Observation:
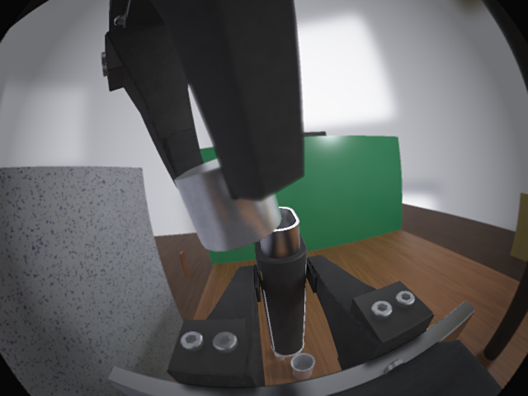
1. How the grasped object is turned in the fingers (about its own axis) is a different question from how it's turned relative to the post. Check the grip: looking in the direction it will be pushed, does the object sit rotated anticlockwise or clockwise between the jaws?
It sits rotated clockwise between the jaws.
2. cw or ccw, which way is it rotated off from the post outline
ccw
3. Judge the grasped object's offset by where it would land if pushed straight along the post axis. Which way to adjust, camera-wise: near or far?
Far.
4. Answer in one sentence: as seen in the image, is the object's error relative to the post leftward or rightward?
Its error is leftward.
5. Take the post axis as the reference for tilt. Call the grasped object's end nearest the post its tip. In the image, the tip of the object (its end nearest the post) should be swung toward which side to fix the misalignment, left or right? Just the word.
left
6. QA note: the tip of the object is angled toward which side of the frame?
Right
